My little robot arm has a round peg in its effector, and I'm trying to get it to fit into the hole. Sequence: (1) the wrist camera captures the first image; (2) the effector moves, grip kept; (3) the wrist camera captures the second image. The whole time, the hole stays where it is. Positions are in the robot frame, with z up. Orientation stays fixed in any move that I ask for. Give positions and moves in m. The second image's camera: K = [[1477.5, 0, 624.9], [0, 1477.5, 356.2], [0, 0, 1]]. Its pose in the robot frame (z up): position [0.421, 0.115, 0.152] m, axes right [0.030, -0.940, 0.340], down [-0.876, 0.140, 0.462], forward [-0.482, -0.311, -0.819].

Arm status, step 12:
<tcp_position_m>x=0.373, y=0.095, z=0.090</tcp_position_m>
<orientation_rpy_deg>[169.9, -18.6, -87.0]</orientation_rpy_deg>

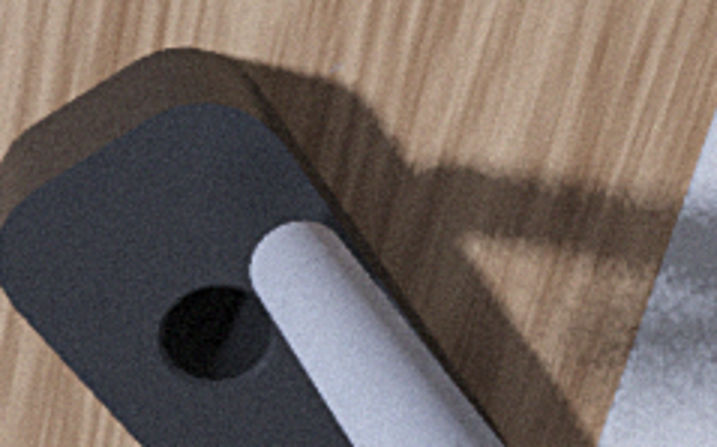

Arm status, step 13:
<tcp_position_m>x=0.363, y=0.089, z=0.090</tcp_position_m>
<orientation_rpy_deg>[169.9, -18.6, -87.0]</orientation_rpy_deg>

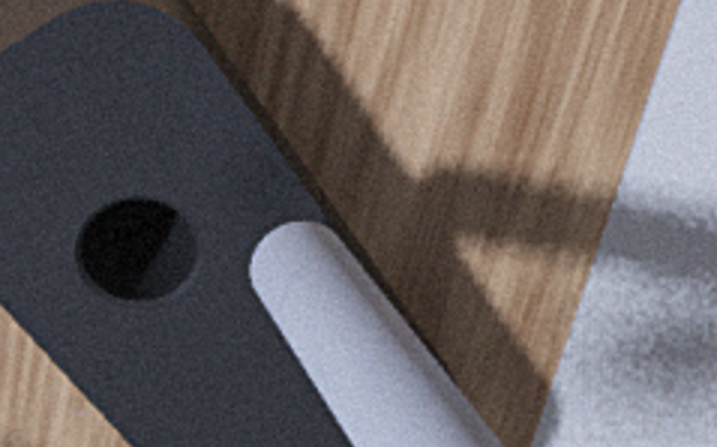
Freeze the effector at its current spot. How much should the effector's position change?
x=0.000, y=0.000, z=0.000

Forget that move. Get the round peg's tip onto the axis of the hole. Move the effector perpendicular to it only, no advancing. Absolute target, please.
x=0.362, y=0.102, z=0.090
